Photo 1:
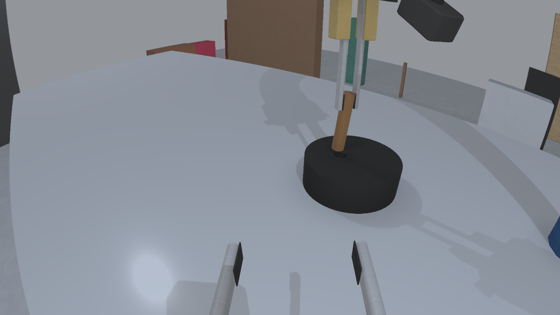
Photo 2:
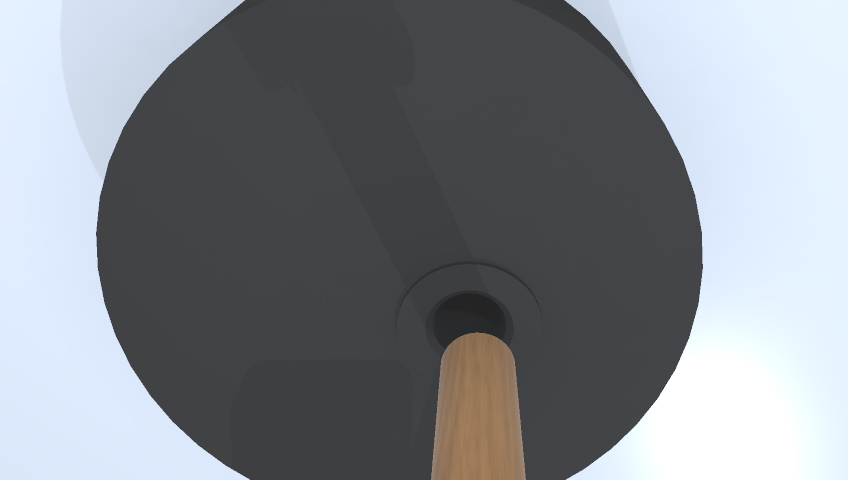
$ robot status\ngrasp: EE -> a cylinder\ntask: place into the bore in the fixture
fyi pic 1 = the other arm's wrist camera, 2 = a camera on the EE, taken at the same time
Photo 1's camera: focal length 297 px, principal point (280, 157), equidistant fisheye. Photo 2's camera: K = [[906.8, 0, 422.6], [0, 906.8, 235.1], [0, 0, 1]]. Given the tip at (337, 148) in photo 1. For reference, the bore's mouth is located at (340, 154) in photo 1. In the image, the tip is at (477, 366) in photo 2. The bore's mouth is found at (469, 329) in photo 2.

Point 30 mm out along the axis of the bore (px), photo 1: (343, 130)
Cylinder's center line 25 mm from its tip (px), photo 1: (341, 129)
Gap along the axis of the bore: 6 mm
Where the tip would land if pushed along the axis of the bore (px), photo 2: (477, 349)
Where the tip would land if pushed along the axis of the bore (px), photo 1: (336, 152)
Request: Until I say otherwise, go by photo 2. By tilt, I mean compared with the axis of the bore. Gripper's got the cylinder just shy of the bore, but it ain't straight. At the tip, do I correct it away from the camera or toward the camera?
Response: Toward
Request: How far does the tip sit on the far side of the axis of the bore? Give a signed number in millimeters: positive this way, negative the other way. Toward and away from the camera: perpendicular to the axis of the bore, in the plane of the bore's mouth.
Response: 5
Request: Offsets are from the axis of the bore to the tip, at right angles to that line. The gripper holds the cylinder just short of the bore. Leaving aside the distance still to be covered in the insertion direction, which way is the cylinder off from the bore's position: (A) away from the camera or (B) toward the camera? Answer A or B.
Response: A
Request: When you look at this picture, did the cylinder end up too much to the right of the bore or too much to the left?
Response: right
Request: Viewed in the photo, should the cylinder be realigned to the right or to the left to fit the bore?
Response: Left
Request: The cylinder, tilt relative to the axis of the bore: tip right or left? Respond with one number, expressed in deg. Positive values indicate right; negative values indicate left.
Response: 1
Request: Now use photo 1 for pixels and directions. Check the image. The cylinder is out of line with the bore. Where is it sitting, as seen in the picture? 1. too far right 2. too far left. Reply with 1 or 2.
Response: 2
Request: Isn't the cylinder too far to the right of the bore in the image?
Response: No
